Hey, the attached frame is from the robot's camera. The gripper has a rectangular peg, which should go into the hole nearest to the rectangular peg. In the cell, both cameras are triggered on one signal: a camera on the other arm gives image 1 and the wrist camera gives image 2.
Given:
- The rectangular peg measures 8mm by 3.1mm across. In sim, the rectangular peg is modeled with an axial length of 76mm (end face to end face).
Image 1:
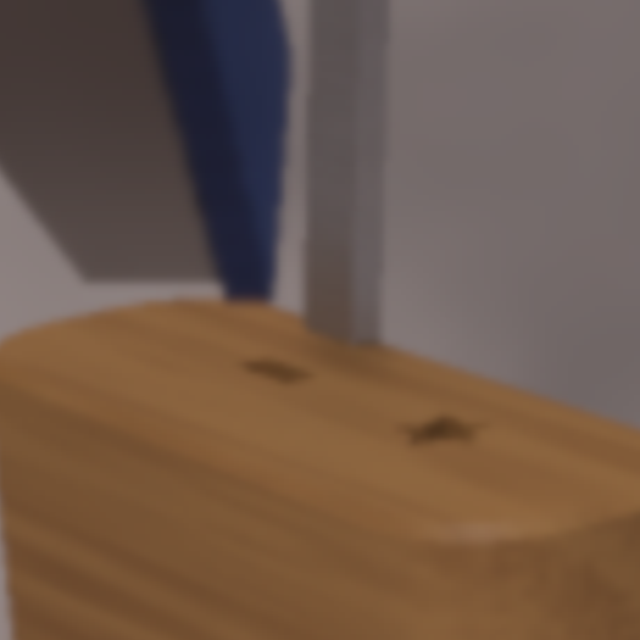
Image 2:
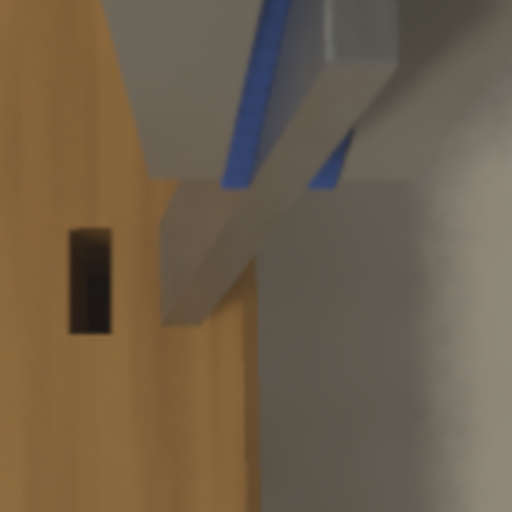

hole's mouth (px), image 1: (277, 370)
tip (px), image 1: (341, 337)
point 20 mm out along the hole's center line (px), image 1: (258, 147)
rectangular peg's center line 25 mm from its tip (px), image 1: (347, 55)
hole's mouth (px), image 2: (90, 281)
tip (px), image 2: (179, 275)
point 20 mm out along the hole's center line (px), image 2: (72, 237)
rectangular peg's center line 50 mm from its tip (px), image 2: (272, 119)
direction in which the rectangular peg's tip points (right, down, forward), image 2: [0.00, 0.14, 0.99]
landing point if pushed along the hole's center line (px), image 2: (179, 278)
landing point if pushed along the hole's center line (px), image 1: (343, 354)

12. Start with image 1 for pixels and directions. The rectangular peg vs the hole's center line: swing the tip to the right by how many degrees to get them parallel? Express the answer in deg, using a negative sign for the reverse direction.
6

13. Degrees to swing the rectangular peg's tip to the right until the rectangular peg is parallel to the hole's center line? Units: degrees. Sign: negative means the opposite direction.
6

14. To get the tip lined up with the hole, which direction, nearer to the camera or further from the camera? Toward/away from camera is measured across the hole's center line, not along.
nearer

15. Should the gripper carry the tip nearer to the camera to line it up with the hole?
yes

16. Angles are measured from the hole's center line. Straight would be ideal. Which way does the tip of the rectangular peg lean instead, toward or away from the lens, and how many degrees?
Toward the lens, 4°

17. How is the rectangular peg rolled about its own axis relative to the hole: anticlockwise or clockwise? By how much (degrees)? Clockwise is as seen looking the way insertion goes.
0°
